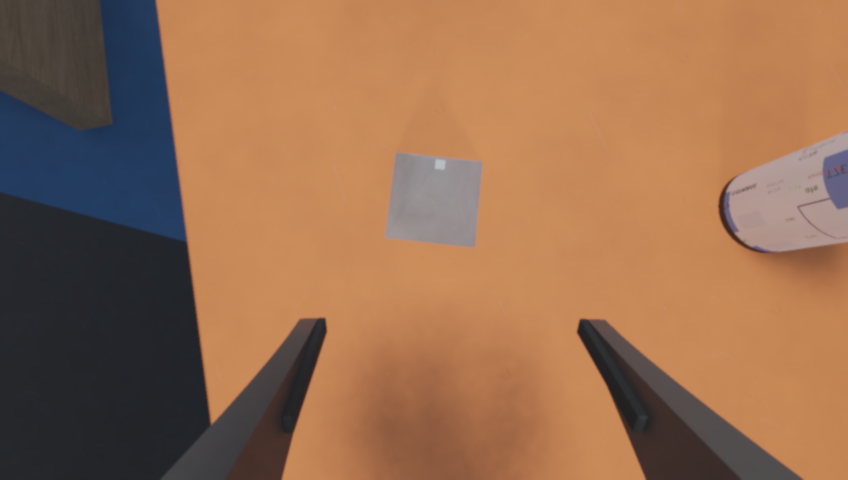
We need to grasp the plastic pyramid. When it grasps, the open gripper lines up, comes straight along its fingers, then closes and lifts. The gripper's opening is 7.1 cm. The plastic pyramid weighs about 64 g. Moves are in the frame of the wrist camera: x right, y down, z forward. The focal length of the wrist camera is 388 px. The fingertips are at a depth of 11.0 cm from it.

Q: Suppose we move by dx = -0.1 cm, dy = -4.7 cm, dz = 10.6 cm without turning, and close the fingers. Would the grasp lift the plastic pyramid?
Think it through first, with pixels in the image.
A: Open fingertips: [373, 198] and [500, 199]
Their height above the table: 2.7 cm
Way in: clear.
The fingers overlap it by 1.3 cm from their tips.
Width at the pads: 3.3 cm
Once gripped, the pads press on it about 25° from head-on.
Weight: about 64 g
Center of mass: [435, 191]
The pads can hold that.
Answer: Yes

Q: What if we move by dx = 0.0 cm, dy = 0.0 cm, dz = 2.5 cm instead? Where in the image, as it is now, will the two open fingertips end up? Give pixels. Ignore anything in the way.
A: [345, 308] and [549, 309]

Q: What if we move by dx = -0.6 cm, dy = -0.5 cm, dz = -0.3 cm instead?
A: [301, 307] and [559, 308]
